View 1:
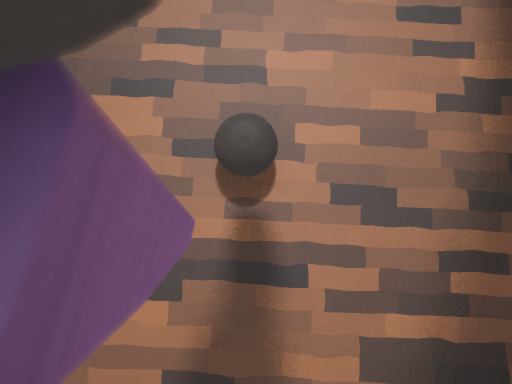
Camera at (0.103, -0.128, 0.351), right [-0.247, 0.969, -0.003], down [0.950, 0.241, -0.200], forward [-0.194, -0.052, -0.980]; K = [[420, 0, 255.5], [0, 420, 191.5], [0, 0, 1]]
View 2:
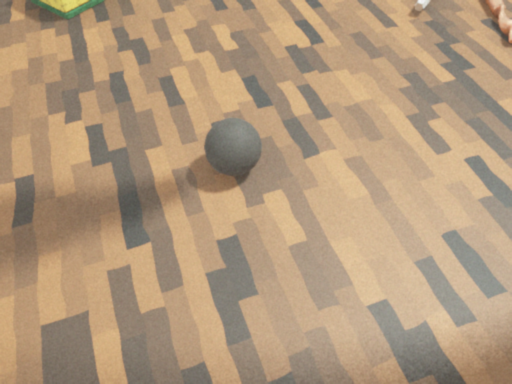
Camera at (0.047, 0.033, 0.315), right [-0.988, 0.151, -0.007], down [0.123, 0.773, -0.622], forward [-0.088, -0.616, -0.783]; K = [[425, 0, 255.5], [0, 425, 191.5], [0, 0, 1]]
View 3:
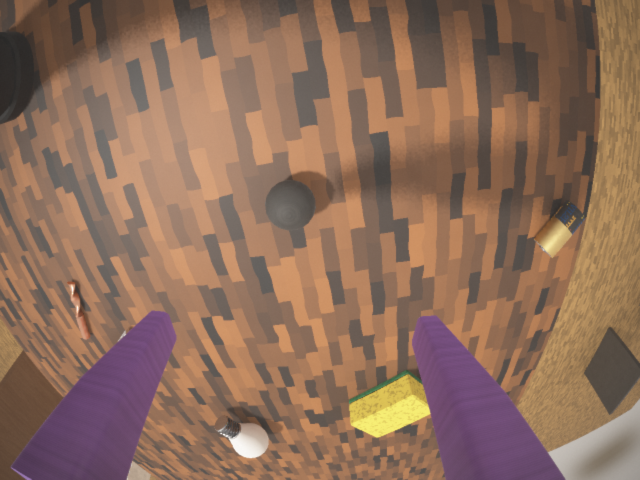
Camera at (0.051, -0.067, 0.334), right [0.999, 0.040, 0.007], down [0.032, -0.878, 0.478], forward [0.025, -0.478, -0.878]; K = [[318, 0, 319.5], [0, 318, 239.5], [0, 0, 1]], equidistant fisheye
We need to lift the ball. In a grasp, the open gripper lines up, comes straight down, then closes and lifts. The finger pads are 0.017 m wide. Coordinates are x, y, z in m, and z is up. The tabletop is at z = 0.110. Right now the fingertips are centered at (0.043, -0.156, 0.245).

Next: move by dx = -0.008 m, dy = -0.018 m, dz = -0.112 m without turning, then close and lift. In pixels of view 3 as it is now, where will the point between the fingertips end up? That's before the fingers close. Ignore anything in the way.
(291, 237)

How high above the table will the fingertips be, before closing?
0.023 m

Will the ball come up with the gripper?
No
